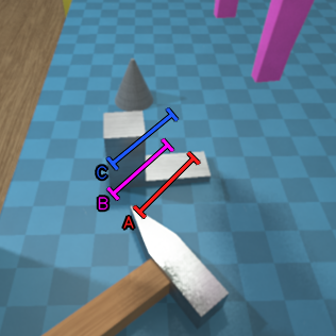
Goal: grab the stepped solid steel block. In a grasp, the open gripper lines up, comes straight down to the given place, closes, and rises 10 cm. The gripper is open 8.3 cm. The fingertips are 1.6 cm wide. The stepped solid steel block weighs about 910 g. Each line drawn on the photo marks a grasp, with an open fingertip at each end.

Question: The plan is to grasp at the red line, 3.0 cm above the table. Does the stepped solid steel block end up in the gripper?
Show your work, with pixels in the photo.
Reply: Open fingertips: [139, 211] and [193, 158]
Way in: clear.
Between the pads: nothing. They close 2.0 cm short of it.
Answer: No.
